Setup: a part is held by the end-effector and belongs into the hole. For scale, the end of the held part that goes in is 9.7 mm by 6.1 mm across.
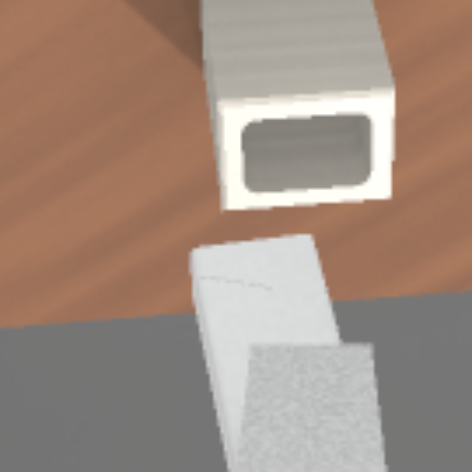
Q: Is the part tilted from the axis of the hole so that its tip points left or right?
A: Left
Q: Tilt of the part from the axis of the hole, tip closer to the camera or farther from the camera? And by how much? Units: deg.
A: 7° closer
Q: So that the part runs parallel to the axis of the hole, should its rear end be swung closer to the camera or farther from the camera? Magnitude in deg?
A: 7° closer
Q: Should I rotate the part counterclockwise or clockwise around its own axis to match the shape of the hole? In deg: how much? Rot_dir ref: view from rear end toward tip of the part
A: 0°
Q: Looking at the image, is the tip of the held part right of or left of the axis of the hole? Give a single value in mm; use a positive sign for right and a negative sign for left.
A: -6
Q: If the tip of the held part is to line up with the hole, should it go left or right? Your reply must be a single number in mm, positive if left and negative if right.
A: -6
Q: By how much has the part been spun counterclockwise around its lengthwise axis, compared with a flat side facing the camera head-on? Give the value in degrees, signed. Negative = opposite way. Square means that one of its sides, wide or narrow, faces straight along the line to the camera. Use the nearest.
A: -9
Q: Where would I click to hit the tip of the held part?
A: (252, 268)
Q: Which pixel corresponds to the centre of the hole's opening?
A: (307, 153)
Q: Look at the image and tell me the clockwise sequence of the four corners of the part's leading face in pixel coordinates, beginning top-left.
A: (189, 248), (313, 232), (312, 287), (193, 302)
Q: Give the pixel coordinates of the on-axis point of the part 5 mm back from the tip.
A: (263, 314)
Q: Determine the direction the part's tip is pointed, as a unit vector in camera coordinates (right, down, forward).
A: [-0.19, -0.80, 0.57]
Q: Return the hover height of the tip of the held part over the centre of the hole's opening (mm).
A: 14
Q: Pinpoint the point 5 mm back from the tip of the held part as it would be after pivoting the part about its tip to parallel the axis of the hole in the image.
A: (258, 309)
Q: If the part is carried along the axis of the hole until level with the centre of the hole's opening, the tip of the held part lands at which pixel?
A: (236, 161)
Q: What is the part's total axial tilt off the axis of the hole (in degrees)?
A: 8
